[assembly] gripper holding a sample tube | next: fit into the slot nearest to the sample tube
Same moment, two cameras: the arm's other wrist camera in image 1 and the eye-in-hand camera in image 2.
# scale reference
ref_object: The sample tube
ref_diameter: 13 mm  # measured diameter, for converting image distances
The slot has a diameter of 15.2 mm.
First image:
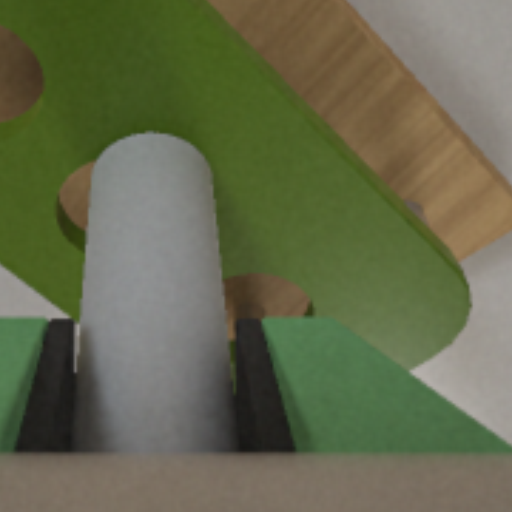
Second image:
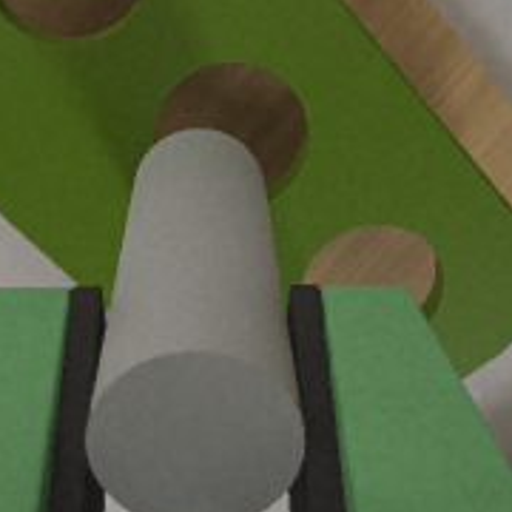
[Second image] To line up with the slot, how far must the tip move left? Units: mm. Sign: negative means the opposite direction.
-3.5
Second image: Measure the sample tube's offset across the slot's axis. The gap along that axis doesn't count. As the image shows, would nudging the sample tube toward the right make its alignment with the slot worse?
No
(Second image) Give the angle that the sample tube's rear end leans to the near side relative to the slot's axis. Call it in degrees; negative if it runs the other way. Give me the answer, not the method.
1
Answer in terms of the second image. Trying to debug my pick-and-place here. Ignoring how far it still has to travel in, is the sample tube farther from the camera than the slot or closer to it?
Farther
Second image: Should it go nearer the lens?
Yes
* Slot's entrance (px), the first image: [123, 211]
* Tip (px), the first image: [151, 177]
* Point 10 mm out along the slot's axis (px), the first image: [120, 273]
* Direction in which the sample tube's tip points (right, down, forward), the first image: [-0.01, -0.54, 0.84]
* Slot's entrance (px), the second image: [231, 139]
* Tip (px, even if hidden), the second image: [199, 189]
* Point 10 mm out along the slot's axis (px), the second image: [235, 175]
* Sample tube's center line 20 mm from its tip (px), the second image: [197, 275]
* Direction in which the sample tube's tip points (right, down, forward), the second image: [0.02, -0.47, 0.88]
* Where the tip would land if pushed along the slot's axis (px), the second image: [199, 188]
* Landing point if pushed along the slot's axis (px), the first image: [151, 175]
